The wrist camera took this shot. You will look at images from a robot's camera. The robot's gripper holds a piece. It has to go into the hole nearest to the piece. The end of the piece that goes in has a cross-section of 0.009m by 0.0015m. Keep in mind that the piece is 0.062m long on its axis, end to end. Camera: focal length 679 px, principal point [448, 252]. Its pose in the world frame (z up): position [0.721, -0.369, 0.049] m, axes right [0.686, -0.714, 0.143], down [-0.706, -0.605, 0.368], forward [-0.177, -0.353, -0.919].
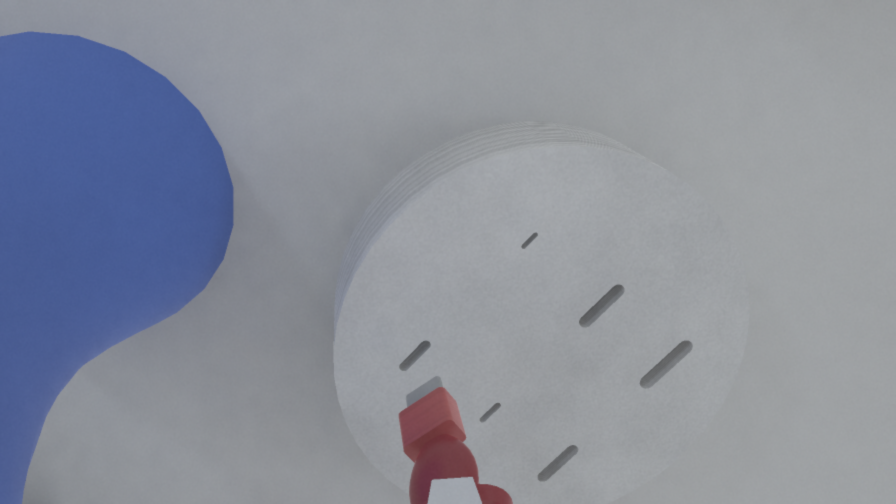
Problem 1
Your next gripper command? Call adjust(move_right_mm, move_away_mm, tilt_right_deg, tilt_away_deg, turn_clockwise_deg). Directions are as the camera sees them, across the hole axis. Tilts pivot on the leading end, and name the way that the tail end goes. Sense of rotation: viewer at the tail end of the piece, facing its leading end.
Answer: adjust(-0.5, 1.7, -1, -3, -12)
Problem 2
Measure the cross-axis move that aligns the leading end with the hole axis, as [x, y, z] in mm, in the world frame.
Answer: [-1.4, -1.1, 0.0]
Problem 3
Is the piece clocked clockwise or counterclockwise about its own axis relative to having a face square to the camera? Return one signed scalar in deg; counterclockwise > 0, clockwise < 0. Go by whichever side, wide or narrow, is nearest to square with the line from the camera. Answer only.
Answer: 25
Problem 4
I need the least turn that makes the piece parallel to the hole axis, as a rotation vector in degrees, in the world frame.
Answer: [-3, 2, 0]
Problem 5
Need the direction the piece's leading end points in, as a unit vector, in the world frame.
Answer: [0.03, 0.05, -1.00]
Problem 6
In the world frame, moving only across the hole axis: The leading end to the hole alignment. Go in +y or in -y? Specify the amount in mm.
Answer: 1.1 mm -y
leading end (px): [423, 387]
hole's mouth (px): [414, 355]
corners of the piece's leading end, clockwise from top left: [405, 395], [437, 375], [440, 379], [409, 400]
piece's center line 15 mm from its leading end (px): [432, 433]
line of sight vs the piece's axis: 37°
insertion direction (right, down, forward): [-0.14, -0.37, 0.92]
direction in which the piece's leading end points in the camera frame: [-0.16, -0.42, 0.89]
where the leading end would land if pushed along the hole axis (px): [415, 349]
